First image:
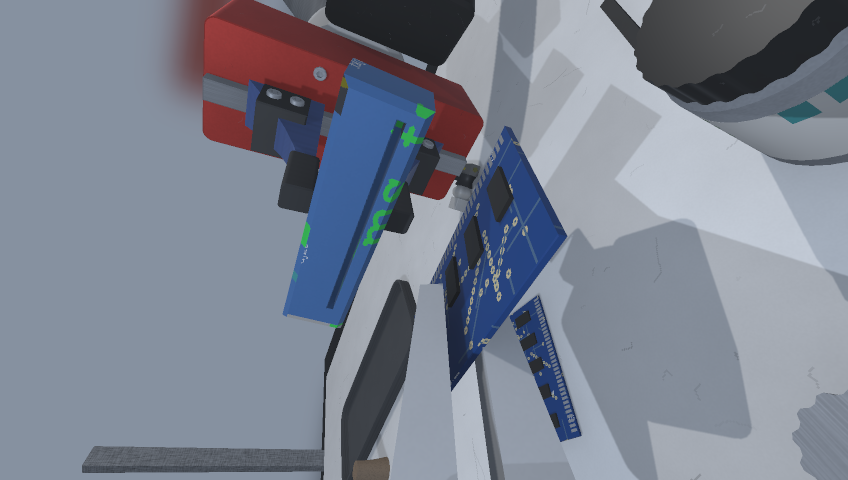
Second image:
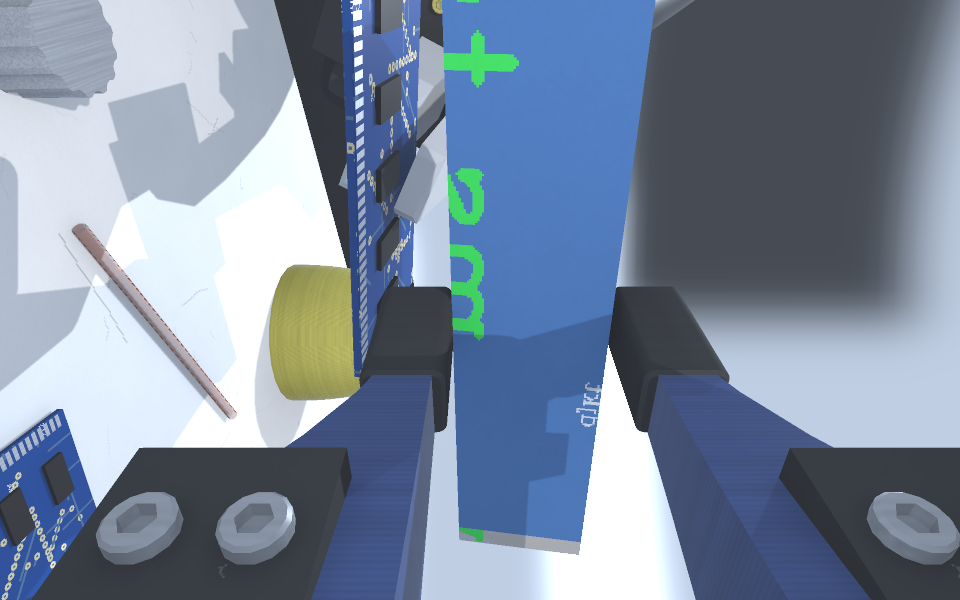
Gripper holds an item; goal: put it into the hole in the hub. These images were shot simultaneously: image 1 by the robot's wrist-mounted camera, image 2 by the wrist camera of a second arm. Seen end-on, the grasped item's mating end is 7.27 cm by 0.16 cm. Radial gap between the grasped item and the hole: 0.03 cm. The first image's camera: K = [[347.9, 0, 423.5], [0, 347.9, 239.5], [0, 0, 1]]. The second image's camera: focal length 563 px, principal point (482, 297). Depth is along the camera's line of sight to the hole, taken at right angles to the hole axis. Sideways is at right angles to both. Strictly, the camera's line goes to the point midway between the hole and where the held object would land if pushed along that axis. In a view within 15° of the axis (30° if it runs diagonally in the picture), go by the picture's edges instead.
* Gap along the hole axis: 1.2 mm
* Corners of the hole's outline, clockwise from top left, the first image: (395, 124), (404, 127), (333, 308), (327, 306)
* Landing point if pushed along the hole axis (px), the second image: (349, 206)
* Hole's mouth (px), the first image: (358, 235)
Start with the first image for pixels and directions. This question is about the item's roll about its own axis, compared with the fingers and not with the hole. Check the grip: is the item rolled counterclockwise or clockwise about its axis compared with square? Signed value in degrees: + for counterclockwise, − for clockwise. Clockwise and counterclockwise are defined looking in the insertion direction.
-20.6
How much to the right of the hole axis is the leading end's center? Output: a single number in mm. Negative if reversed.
+27.8
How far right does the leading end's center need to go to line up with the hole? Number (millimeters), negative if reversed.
-27.8
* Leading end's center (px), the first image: (452, 240)
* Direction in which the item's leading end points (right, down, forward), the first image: [-0.01, -0.64, 0.77]
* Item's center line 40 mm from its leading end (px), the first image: (467, 365)
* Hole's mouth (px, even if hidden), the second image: (510, 269)
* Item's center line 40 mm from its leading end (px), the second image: (413, 139)
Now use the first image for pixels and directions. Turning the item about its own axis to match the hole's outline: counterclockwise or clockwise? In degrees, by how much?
Clockwise, 5.2 deg
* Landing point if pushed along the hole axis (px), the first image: (452, 238)
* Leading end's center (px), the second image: (352, 204)
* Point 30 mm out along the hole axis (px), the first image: (341, 318)
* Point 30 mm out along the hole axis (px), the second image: (524, 203)
